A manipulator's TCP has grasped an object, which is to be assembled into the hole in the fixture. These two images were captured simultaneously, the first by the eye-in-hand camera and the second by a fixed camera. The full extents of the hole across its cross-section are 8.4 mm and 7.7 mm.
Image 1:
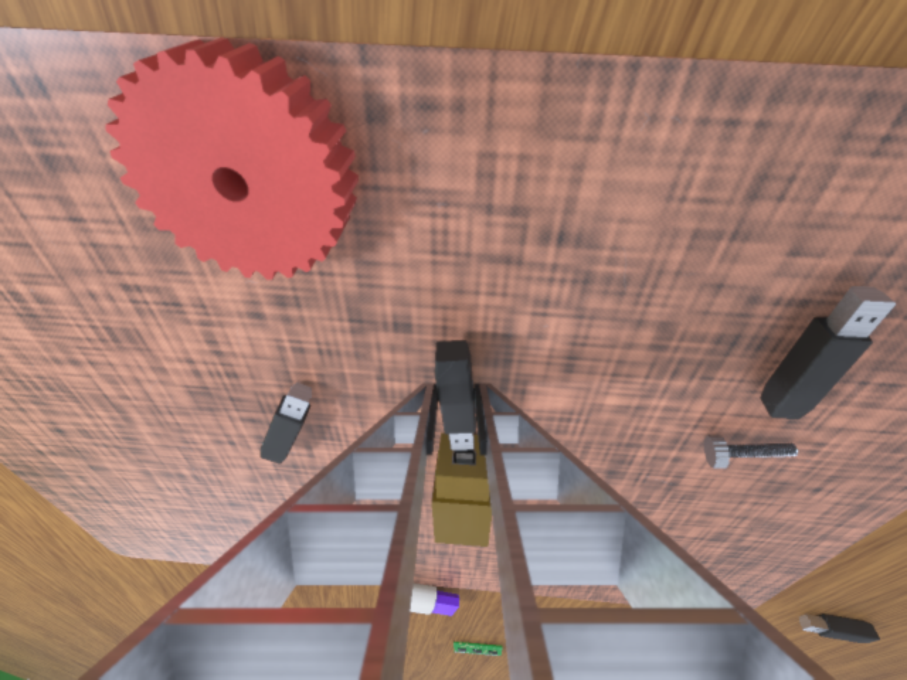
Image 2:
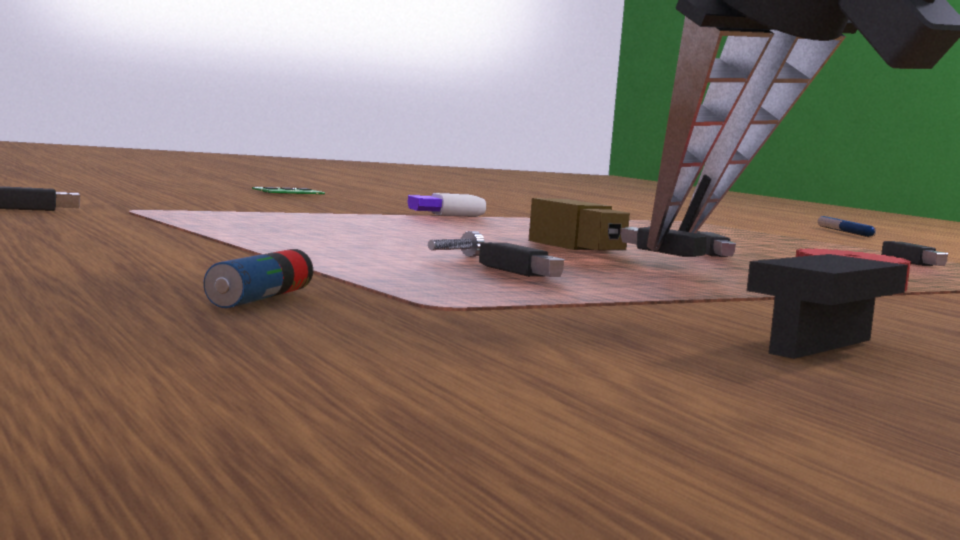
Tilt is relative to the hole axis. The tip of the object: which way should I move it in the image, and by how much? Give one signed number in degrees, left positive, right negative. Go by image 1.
5°
